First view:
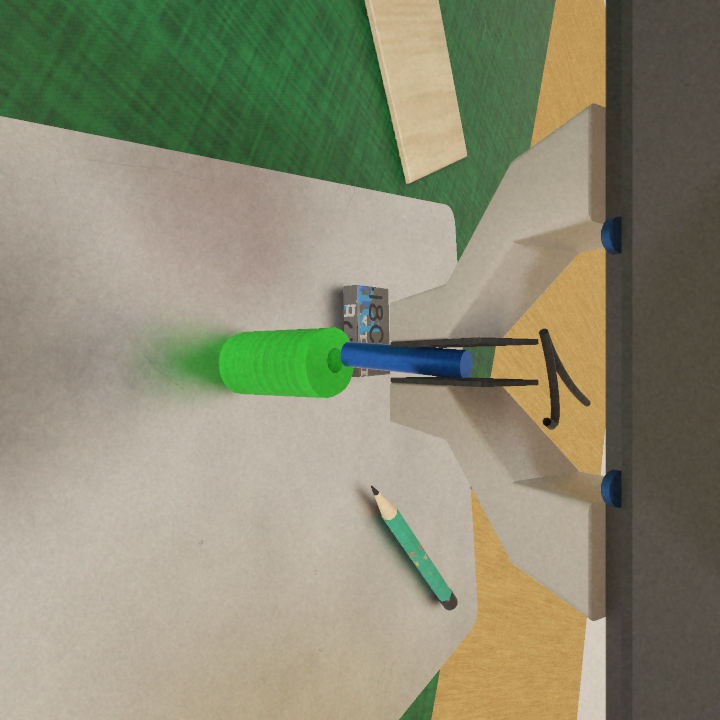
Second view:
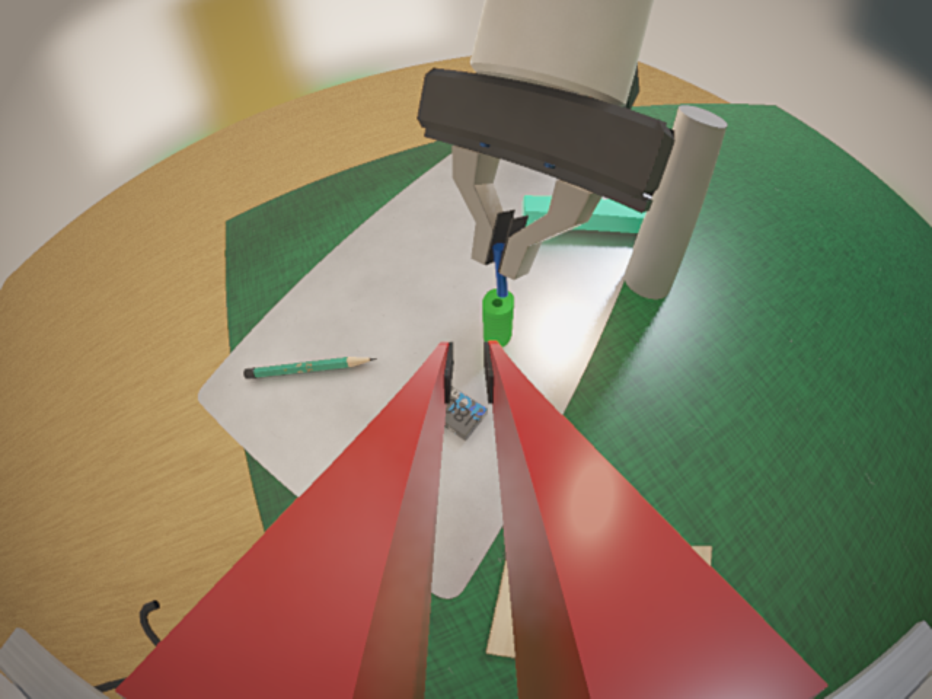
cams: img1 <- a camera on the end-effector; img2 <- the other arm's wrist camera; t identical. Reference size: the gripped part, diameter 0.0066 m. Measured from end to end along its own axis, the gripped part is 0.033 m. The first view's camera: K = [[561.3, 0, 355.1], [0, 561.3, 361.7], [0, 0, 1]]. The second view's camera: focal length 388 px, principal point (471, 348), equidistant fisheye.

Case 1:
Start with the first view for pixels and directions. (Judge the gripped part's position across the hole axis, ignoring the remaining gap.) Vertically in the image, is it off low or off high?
High
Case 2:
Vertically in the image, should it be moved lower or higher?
Lower
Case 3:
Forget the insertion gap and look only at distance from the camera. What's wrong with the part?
Too close to the camera.
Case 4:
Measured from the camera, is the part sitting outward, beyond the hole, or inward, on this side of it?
Inward
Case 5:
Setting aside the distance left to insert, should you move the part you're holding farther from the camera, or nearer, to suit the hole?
Farther
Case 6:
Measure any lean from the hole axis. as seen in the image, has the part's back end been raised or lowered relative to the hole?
it's been lowered.
